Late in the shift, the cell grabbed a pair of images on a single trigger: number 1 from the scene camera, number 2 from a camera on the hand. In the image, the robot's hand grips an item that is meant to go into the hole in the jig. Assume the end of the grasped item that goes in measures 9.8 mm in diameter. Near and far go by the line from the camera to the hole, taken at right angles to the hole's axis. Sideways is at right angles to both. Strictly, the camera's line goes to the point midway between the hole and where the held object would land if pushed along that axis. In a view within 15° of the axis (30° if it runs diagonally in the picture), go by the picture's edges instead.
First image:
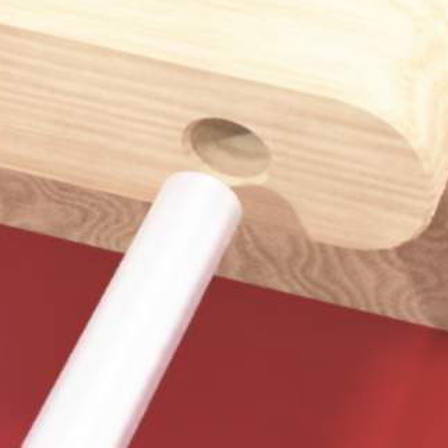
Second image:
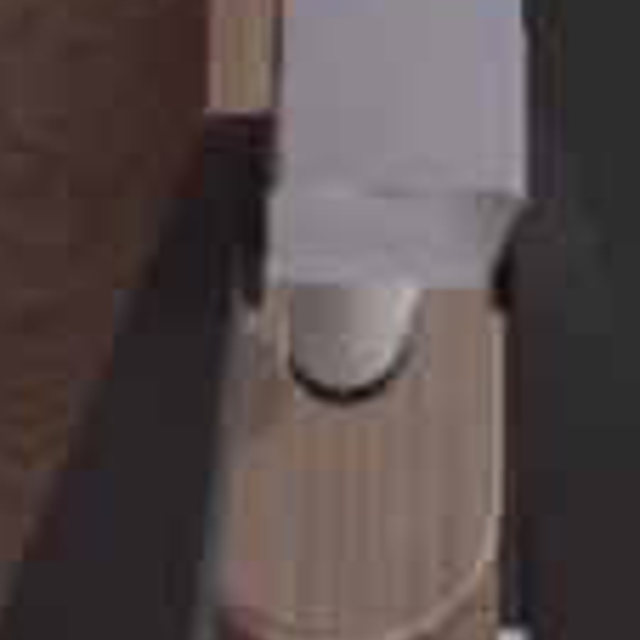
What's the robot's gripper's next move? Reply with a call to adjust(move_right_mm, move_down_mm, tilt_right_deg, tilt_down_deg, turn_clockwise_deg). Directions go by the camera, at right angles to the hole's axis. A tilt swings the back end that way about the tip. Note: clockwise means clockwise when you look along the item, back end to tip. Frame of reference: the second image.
adjust(0.1, 0.0, 0, 0, 0)
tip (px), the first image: (202, 201)
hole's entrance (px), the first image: (227, 152)
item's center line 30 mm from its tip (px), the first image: (98, 401)
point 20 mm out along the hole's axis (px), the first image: (163, 276)
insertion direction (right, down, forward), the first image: [0.24, -0.66, 0.72]
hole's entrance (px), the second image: (341, 348)
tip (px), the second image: (344, 332)
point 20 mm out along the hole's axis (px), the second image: (350, 305)
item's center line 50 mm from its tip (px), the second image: (372, 196)
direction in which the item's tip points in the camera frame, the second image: [-0.04, 0.23, 0.97]
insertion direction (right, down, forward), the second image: [-0.04, 0.23, 0.97]
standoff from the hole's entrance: 8.1 mm
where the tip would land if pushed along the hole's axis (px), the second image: (340, 348)
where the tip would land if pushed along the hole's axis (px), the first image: (227, 153)
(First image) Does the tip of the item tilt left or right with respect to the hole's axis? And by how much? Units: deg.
0°
